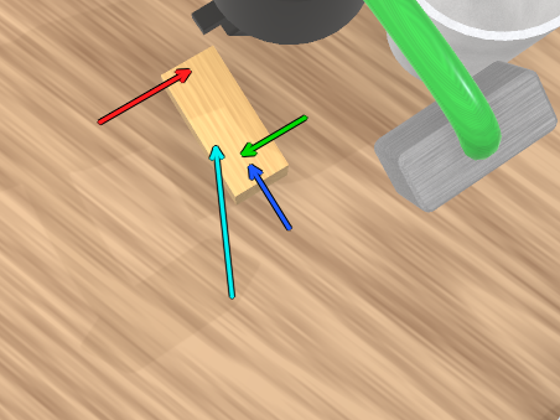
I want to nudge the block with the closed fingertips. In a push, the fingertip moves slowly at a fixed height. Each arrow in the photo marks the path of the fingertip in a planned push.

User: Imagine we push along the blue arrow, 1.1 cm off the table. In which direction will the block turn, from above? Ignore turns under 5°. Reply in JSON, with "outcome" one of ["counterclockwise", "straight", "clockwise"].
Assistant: {"outcome": "straight"}
